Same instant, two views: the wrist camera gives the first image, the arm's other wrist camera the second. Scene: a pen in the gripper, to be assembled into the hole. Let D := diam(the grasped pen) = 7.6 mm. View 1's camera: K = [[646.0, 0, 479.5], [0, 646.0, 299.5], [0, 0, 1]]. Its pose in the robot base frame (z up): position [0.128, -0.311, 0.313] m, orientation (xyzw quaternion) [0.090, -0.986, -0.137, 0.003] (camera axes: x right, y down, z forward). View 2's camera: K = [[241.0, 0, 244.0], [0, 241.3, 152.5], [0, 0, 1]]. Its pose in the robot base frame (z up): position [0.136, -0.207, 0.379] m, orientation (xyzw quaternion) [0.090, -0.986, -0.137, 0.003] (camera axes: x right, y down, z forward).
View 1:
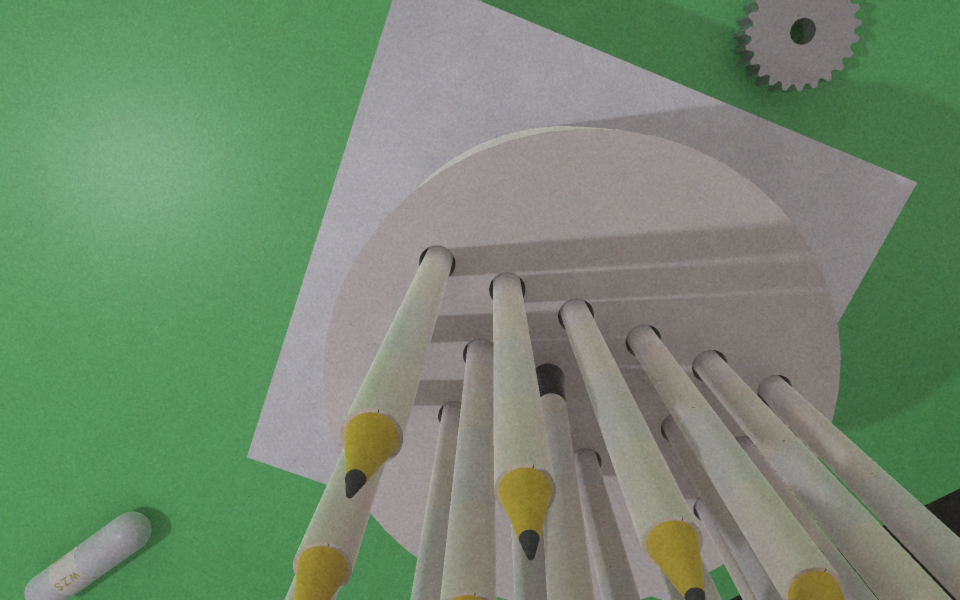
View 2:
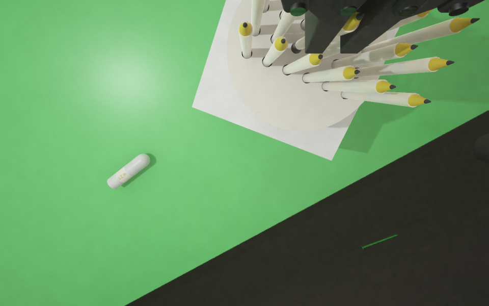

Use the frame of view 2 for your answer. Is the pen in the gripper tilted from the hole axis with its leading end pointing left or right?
Right

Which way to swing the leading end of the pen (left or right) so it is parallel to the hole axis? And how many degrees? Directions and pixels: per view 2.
2° left

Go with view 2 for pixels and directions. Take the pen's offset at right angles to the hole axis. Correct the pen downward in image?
Yes

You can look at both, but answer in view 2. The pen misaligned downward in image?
No

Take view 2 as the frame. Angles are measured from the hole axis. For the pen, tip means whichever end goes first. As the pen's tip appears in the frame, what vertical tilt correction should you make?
Tip tilted down

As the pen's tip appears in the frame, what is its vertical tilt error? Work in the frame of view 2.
Tip tilted up
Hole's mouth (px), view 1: [547, 379]
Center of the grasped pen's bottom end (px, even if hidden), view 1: [548, 380]
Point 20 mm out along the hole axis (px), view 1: [554, 411]
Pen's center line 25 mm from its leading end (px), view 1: [553, 430]
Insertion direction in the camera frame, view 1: [0.02, -0.27, 0.96]
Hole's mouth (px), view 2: [296, 47]
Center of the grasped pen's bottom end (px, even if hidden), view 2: [297, 46]
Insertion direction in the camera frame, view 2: [0.02, -0.27, 0.96]
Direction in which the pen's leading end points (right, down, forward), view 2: [0.05, -0.34, 0.94]
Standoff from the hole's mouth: 3.3 mm
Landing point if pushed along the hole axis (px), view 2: [296, 46]
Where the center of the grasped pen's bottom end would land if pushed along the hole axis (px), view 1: [547, 376]

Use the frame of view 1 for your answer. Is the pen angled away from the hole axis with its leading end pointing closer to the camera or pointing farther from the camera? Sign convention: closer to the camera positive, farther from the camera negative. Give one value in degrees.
4

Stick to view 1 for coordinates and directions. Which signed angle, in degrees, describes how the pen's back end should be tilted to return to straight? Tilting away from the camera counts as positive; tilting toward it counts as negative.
-4°
